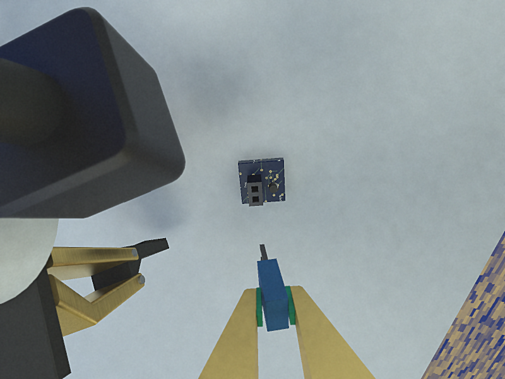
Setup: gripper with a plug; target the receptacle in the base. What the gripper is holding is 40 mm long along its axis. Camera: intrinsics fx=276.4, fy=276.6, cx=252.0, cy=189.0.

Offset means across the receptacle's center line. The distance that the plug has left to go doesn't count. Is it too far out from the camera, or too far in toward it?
Too far out from the camera, 6 mm.

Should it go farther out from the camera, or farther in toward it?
Farther in toward the camera, 6 mm.

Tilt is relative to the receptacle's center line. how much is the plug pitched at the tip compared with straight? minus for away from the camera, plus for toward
+3°

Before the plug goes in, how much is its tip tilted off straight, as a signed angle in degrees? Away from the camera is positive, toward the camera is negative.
-3°

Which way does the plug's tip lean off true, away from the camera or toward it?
Toward

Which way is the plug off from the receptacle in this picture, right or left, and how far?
Right, 3 mm

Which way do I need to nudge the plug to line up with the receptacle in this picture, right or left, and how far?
Left, 3 mm

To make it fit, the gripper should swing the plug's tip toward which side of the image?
Right

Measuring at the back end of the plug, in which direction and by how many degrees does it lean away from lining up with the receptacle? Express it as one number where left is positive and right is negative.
-7°

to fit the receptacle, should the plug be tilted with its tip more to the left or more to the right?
right
